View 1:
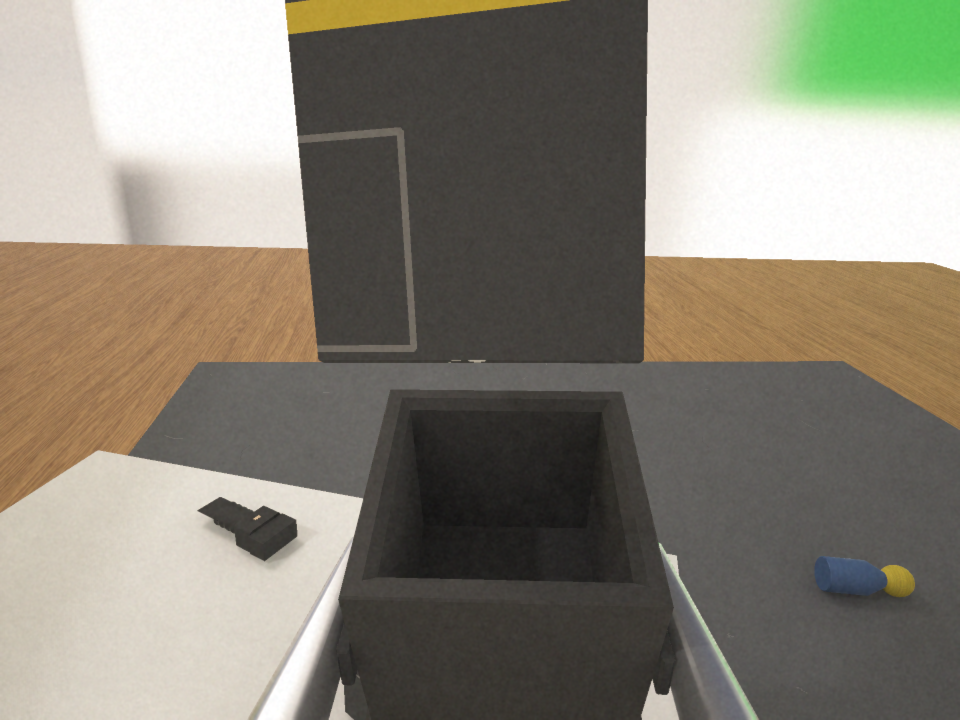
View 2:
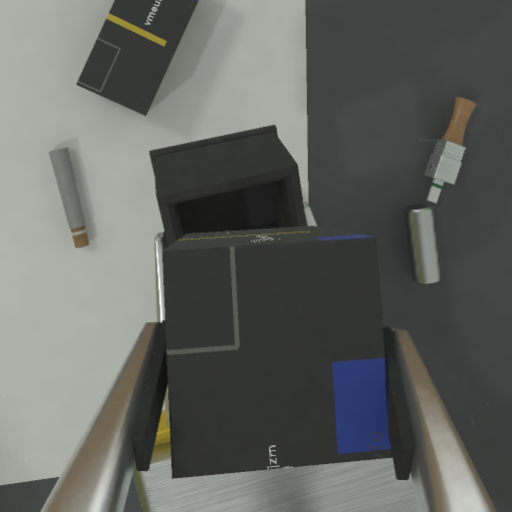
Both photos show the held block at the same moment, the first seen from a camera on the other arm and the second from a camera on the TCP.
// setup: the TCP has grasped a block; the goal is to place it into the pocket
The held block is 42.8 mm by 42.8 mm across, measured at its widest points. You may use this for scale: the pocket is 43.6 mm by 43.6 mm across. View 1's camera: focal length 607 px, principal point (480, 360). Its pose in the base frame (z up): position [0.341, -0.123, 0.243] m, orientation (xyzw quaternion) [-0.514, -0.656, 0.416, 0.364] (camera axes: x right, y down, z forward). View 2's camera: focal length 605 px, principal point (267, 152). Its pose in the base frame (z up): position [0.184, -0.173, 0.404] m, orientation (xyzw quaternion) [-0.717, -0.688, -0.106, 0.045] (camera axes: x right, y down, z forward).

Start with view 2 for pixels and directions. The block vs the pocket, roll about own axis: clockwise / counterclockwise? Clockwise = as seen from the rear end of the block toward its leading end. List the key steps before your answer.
Across its leading end, its midline runs from (191, 297) to (315, 289)
Matched to the pocket, that would run from (192, 307) to (313, 279)
So it's rolled about 9° clockwise
Final answer: clockwise

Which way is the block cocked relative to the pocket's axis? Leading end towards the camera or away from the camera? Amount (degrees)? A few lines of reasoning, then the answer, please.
If it were straight, the block would be seen about 33° from end-on
It's seen about 8° from end-on
Its rear end leans 33 - 8 = 25° towards the camera, so its leading end points away from the camera
Final answer: 25° away

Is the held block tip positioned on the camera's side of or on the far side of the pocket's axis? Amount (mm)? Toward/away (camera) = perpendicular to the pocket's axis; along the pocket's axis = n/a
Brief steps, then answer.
View 2: leading end at (253, 293), pocket at (240, 243)
View 1: leading end at (500, 336), pocket at (504, 476)
Let g be the gap along the axis, d the offset away from view 2's camera, and s the offset to the right in view 2
s ≈ -1.0 mm
In view 2 it looks 17.2 mm out along the axis: 0.48 g + 0.88 d = 17.2
In view 1 it looks 22.2 mm out along the axis: 0.68 g - 0.73 d + 0.08 s = 22.2
Solving: g = 33.9 mm, d = 1.1 mm
Final answer: 1.1 mm to the far side

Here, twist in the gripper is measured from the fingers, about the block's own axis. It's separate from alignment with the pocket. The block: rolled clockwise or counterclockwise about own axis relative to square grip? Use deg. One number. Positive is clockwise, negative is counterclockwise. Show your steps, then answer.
Across its leading end, its midline runs from (191, 297) to (315, 289)
Square in the fingers, that would run from (191, 292) to (315, 294)
So it's rolled about 5° counterclockwise
Final answer: -5
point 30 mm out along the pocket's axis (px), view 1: (505, 352)
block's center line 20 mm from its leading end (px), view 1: (496, 210)
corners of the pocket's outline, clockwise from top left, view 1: (409, 403), (602, 405), (635, 576), (375, 570)
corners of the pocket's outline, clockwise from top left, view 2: (173, 205), (286, 180), (301, 278), (195, 304)
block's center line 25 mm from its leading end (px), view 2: (258, 305)
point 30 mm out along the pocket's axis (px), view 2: (253, 284)
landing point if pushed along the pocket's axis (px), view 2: (238, 246)
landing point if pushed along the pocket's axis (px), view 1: (500, 480)

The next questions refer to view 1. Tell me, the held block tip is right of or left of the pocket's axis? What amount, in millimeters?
0.9 mm left

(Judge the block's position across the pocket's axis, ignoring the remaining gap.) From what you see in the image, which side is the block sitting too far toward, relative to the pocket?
The left

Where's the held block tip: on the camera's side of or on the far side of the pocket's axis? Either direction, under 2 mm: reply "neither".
neither

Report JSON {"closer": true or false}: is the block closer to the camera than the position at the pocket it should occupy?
{"closer": true}
